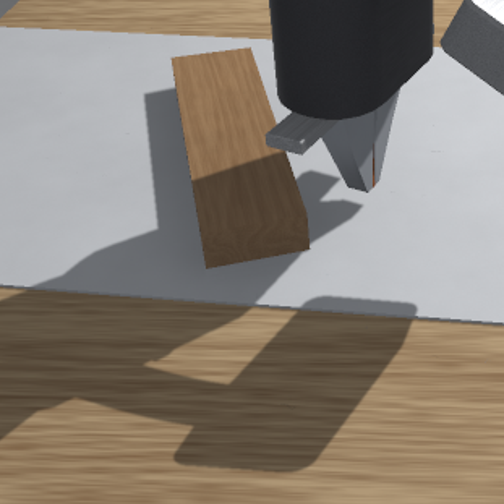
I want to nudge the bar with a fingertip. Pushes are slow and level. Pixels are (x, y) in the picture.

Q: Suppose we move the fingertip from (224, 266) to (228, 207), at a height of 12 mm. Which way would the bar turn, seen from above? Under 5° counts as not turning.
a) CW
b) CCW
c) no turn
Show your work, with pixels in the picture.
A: In the picture, it goes mostly up.
The center of mass is at (231, 141). Projected to the push's height, it's at (231, 136).
The push's line passes through the center of mass.
Pushing up, through the center of mass, slides it with almost no turn.
Answer: c
